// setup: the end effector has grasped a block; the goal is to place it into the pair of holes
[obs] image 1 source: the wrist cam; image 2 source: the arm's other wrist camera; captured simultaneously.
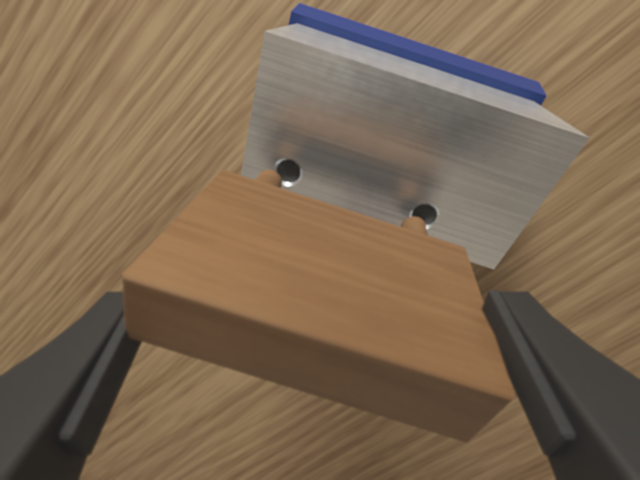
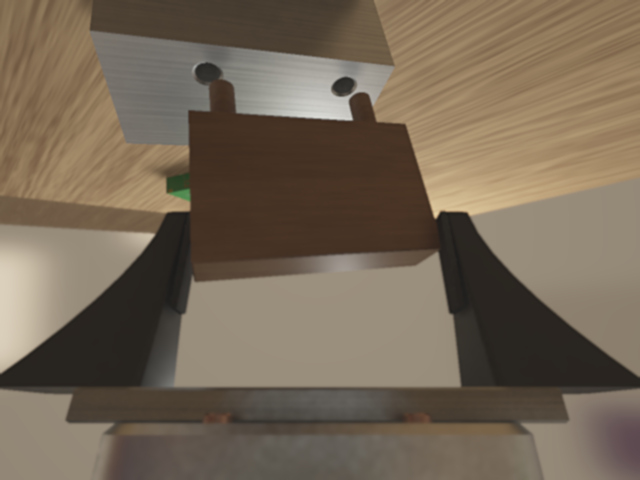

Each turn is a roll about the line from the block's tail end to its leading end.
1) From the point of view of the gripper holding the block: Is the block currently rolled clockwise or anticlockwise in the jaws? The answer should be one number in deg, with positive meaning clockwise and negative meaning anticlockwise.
+15
